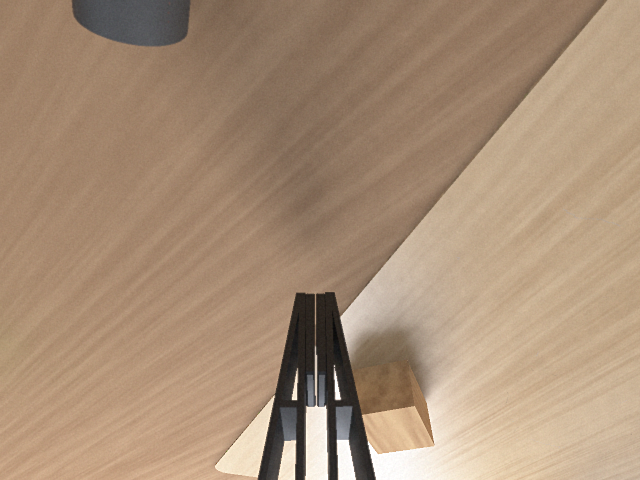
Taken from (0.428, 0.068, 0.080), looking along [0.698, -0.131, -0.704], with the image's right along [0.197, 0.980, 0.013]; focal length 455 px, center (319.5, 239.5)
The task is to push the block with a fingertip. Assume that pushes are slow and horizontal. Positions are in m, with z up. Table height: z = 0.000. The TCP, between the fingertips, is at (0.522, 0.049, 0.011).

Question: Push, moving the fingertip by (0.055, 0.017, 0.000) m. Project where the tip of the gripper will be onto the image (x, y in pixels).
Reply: (397, 400)

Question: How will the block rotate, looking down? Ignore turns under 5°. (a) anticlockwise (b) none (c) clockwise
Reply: c

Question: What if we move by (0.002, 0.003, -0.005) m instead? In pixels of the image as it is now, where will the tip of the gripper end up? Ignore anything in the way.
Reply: (328, 298)
